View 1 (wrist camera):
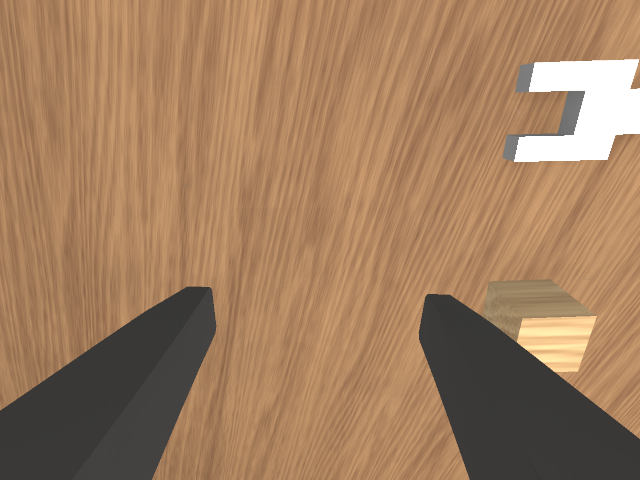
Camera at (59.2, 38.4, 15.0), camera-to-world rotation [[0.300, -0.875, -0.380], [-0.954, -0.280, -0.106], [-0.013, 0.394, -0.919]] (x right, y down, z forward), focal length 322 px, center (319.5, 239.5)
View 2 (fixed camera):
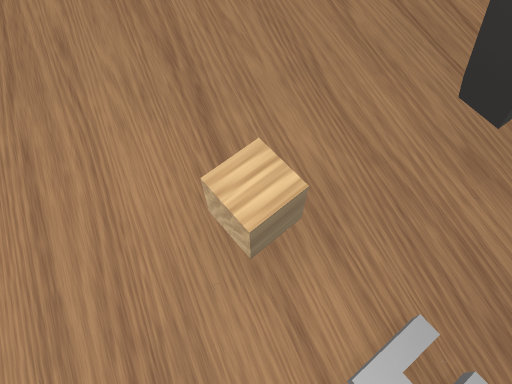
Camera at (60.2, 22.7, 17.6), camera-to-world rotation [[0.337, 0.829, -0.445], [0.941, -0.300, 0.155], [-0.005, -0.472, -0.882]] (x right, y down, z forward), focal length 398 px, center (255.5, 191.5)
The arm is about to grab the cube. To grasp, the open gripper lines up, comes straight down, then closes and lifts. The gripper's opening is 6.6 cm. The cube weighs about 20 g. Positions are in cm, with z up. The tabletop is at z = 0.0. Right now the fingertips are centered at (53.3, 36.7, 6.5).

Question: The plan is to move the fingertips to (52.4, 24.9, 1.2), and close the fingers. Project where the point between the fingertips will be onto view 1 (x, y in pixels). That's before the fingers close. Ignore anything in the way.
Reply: (531, 322)

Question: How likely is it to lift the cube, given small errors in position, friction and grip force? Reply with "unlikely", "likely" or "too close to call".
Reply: likely

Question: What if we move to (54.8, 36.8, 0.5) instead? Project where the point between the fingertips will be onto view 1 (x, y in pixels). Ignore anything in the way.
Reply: (328, 209)

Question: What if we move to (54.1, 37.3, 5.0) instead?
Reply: (310, 263)

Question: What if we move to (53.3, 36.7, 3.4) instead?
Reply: (319, 265)

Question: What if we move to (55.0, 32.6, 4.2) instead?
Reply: (436, 266)
